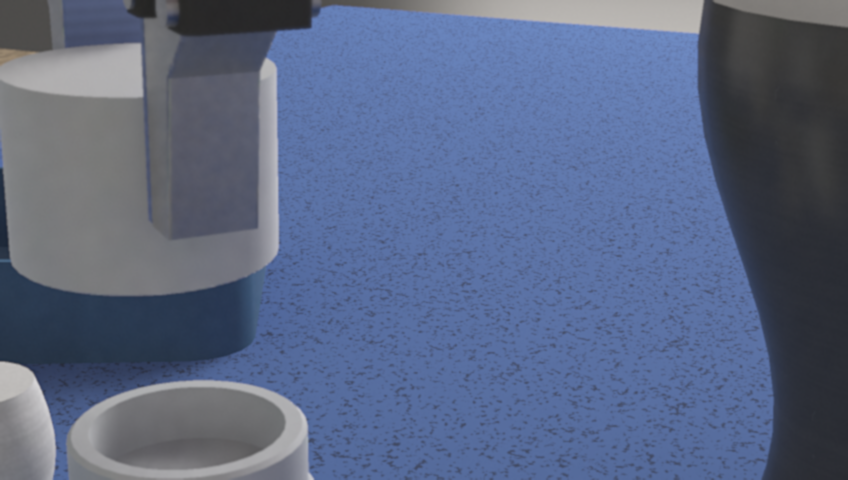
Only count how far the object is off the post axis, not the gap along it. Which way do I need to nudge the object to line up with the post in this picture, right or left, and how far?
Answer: Right, 5 mm
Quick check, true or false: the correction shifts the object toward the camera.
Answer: True
